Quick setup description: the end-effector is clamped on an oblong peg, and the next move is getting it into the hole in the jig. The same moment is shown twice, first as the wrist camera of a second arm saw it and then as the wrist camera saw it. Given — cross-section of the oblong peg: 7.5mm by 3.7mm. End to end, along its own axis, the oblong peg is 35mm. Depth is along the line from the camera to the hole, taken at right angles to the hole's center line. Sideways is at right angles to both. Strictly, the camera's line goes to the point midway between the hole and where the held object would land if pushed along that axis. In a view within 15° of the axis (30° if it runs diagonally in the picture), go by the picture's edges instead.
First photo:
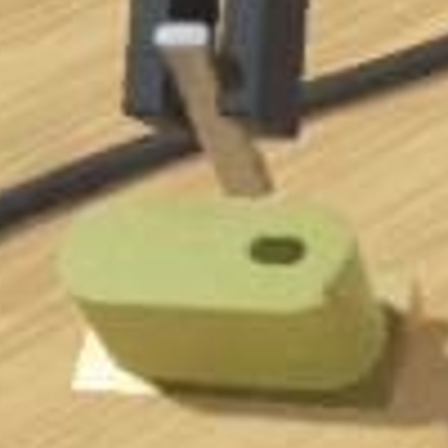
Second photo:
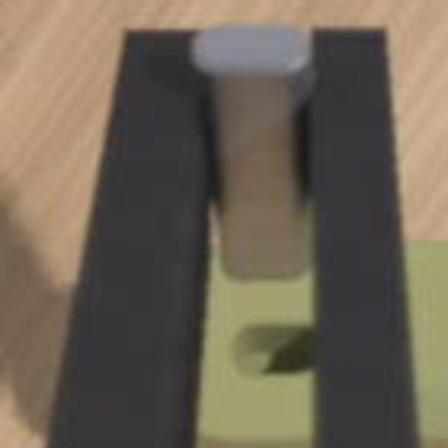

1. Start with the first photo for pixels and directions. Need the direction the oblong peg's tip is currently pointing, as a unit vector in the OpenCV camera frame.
[0.16, 0.47, 0.86]
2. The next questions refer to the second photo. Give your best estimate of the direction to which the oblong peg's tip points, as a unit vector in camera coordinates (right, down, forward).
[-0.11, 0.55, 0.83]
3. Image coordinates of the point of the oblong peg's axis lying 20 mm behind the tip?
(258, 153)
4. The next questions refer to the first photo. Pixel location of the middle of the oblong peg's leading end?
(249, 188)
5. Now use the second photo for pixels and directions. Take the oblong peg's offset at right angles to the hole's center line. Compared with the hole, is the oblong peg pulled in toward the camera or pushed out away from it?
Pushed out
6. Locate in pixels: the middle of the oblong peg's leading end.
(266, 262)
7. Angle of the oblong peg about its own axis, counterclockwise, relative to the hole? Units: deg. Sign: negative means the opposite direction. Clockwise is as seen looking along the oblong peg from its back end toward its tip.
1
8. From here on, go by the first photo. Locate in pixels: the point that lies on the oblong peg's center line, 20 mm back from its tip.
(211, 104)
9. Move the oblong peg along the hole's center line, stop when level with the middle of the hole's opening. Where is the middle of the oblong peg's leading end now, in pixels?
(278, 254)
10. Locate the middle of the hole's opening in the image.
(277, 249)
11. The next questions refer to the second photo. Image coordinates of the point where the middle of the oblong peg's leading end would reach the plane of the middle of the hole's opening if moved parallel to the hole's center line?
(271, 337)
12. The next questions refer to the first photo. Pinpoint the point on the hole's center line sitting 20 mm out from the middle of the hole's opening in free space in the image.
(243, 172)
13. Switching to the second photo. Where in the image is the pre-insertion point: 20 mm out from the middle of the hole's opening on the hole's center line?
(270, 261)
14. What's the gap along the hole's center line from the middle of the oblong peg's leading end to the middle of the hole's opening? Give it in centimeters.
1.75 cm
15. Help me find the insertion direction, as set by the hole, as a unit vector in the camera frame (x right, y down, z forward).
[-0.11, 0.55, 0.83]
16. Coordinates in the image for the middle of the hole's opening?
(276, 347)
